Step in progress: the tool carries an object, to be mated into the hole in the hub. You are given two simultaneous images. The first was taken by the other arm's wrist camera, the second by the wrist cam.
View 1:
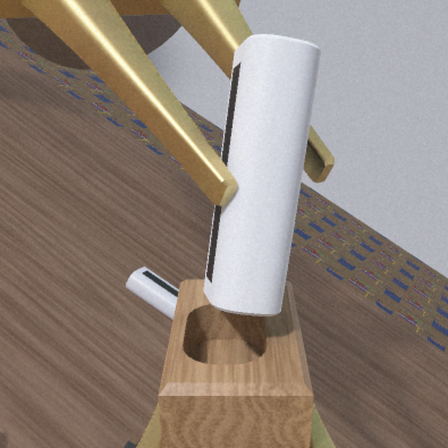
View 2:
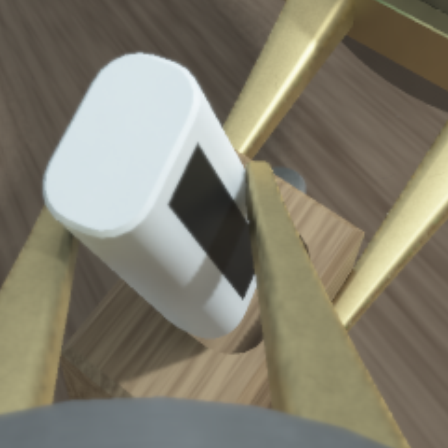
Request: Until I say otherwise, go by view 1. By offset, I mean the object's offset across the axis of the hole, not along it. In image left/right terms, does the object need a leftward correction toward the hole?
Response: Yes
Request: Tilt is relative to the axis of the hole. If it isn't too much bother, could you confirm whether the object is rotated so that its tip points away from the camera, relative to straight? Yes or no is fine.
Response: No
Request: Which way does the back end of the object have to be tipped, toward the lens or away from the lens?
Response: Toward the lens
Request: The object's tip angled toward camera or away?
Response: toward
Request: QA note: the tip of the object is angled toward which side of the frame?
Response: Left
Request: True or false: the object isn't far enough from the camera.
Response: False
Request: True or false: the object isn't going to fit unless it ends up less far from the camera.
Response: True
